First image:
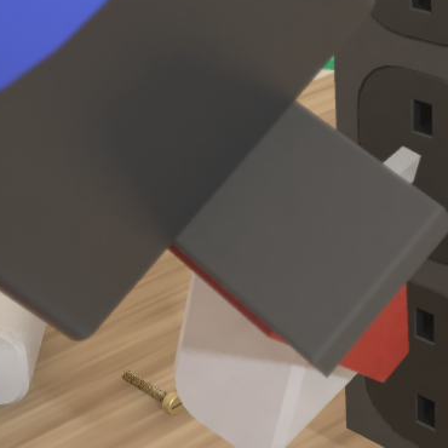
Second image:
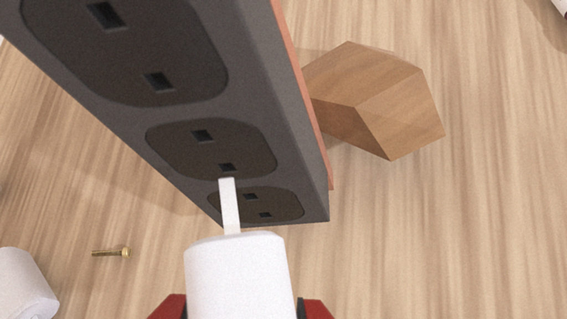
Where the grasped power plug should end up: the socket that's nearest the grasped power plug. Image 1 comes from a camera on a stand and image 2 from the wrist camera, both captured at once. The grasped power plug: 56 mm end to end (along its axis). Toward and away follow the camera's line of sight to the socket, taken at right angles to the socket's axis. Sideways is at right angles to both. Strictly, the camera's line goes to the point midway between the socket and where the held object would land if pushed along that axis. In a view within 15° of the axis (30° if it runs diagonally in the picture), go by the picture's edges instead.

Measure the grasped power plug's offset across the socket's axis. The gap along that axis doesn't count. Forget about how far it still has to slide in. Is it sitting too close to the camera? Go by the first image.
Yes

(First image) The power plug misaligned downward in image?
Yes

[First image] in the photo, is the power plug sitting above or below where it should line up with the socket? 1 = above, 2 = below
2

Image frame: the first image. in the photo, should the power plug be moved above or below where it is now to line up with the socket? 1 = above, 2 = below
1

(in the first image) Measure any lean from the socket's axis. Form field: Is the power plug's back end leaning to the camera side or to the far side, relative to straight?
The back end leans 5° to the camera side.

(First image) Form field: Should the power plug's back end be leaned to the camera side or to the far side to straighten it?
The back end should be leaned 5° to the far side.

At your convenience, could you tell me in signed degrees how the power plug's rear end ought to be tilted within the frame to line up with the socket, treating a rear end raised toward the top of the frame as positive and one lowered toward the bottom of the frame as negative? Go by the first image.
+7°

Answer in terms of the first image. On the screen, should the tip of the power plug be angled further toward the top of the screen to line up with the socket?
No

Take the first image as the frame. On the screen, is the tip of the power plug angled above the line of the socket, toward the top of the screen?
Yes

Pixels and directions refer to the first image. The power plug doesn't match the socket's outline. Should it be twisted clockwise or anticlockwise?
anticlockwise
